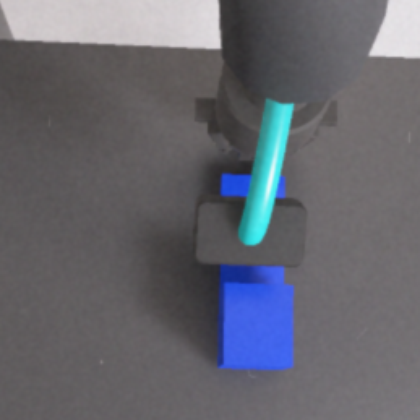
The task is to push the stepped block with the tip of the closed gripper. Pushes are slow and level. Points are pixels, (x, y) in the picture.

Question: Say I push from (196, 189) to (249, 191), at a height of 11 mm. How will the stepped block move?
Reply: It slides, and turns clockwise by about 20° (seen from above).
